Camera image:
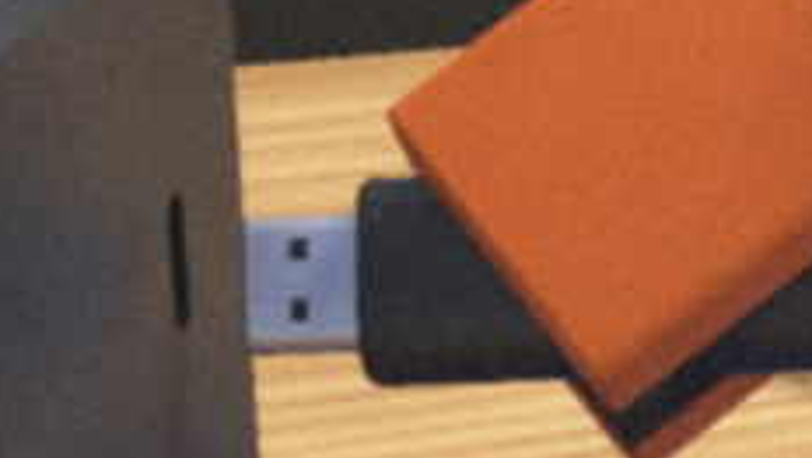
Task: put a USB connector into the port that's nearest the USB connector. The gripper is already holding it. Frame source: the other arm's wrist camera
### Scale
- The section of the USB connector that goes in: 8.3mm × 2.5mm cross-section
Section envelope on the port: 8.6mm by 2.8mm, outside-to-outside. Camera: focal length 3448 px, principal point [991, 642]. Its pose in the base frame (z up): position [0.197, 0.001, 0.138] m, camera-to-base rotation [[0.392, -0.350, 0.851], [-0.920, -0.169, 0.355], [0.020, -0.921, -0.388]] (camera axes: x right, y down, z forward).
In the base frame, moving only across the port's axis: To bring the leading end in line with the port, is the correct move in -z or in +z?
+z

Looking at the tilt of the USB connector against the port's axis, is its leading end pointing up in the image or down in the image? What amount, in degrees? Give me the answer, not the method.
5° down

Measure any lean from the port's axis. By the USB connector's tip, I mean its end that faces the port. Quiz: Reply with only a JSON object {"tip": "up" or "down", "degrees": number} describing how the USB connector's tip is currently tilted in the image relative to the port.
{"tip": "down", "degrees": 5}

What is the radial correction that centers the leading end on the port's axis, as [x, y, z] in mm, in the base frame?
[0.2, 0.1, 1.2]

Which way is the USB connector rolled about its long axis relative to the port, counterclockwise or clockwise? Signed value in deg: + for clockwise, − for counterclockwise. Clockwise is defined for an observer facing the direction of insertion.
32

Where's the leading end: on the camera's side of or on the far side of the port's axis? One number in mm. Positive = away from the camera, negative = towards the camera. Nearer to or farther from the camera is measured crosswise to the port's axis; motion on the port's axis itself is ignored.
0.1

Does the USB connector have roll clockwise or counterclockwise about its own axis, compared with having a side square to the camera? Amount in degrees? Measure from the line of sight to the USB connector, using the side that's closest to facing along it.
15° clockwise

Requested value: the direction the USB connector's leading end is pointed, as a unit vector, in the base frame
[-0.42, 0.91, -0.05]

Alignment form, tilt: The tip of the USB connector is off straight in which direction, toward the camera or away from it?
The tip is off straight by 7° toward the camera.

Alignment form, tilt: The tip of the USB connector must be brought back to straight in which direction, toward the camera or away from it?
The tip must be brought back 7° away from the camera.

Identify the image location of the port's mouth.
[178, 263]

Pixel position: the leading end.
[245, 287]

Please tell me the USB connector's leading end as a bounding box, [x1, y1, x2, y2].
[241, 218, 250, 356]

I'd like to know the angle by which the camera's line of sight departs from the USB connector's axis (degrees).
79

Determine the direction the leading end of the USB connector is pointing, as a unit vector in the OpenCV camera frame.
[-1.00, 0.04, -0.02]

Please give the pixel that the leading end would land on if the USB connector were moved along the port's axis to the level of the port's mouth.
[178, 283]

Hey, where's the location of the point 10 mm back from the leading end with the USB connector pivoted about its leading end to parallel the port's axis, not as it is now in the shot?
[411, 296]
